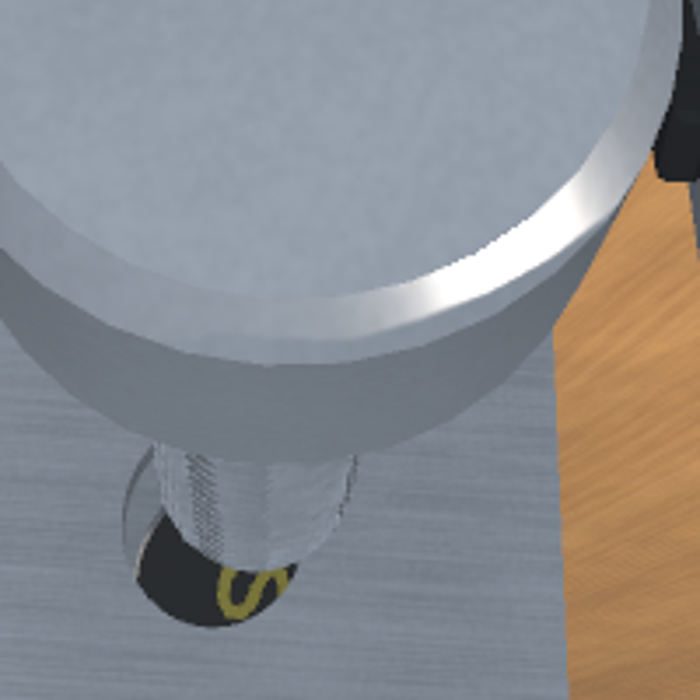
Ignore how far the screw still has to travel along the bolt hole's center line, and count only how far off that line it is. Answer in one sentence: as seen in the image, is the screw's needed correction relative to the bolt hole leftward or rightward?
Its needed correction is leftward.
